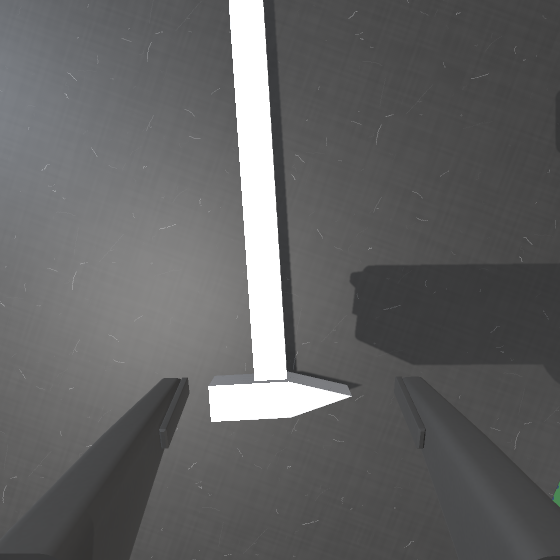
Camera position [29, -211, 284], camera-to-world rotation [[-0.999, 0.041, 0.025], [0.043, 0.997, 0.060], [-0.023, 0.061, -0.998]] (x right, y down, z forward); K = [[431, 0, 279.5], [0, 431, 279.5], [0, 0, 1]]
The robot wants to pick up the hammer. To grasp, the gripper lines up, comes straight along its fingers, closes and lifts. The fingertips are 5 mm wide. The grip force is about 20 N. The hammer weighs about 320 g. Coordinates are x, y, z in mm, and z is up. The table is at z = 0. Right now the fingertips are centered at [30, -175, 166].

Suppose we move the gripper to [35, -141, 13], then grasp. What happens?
It's held firmly, and lifts cleanly.

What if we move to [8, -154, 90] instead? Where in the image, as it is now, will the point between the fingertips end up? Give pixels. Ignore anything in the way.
[341, 376]

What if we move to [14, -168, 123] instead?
[333, 367]
